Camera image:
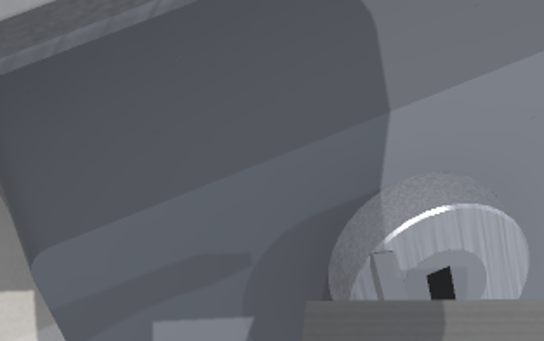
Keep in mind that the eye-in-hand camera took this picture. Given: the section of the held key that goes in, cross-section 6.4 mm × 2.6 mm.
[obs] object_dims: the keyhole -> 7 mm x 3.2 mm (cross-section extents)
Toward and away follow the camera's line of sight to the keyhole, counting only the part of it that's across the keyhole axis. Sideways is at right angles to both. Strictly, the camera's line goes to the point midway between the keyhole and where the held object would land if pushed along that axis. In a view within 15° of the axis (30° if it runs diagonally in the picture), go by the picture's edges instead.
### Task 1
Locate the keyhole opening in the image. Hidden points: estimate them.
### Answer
(442, 291)

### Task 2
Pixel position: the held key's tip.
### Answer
(380, 258)

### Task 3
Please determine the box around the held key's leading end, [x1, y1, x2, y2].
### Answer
[369, 250, 391, 266]

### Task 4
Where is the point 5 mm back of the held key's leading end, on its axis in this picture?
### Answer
(387, 285)

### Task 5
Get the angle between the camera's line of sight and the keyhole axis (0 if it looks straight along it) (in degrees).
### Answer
45

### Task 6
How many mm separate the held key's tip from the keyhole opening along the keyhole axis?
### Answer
1.3 mm

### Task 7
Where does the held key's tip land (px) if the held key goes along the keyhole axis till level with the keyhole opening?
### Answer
(376, 251)

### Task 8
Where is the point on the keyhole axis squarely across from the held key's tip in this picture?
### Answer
(446, 297)

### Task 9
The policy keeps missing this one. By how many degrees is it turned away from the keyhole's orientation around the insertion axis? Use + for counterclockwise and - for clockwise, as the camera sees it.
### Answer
-9°

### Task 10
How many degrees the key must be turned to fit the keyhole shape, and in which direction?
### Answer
9° counterclockwise

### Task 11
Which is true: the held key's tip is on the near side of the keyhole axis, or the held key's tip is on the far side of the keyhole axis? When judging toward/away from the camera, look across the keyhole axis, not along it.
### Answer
near side

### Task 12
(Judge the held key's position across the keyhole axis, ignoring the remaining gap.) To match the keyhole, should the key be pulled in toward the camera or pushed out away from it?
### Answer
Pushed out
